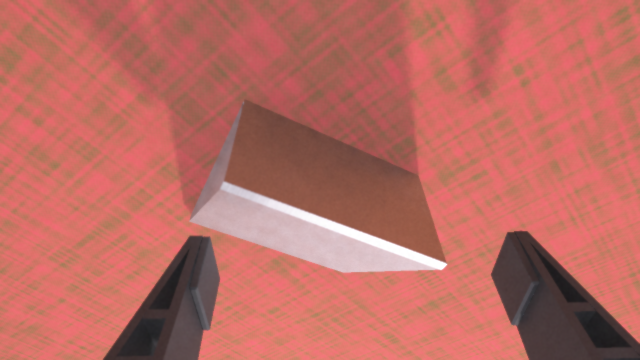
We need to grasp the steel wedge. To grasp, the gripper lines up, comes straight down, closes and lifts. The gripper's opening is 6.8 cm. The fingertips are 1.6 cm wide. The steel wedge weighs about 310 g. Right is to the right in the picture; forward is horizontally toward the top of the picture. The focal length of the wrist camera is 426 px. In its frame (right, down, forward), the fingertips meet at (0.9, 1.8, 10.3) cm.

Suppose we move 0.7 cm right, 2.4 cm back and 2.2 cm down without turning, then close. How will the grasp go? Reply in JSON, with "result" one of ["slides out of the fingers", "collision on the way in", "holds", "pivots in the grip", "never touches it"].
{"result": "collision on the way in"}
